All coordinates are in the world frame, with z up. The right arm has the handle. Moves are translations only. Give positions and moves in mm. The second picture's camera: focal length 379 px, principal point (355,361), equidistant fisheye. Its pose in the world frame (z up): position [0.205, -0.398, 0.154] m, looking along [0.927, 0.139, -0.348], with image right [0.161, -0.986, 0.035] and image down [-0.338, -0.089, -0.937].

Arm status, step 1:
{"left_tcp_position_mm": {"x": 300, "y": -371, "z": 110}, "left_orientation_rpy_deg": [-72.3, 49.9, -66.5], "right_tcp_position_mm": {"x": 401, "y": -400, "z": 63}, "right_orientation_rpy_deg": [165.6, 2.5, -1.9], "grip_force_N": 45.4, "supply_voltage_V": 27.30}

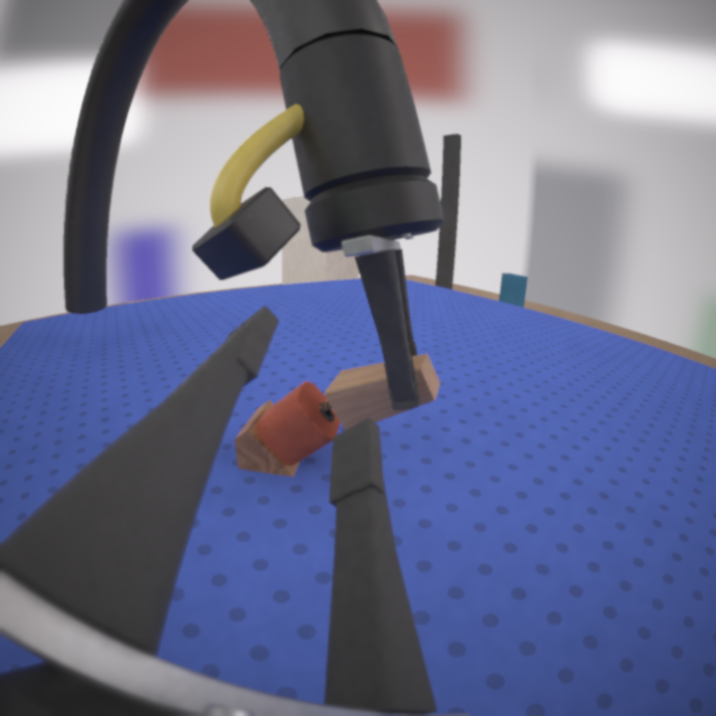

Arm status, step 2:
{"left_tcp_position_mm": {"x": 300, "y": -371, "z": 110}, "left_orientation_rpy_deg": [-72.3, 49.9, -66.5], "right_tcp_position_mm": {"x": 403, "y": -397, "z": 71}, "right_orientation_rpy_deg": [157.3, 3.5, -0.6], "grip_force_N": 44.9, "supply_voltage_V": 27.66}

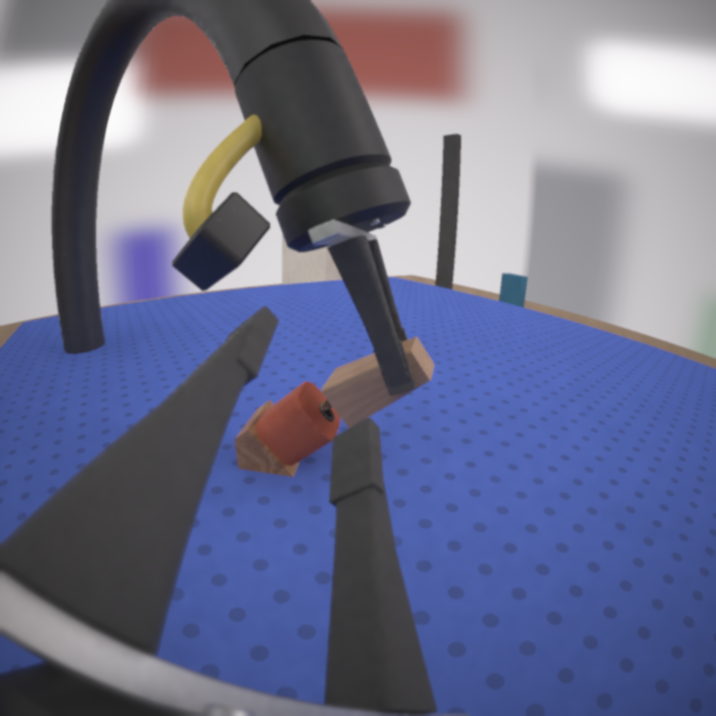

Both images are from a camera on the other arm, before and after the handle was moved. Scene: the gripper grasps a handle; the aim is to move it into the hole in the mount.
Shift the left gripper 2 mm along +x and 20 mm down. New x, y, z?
{"x": 302, "y": -371, "z": 90}
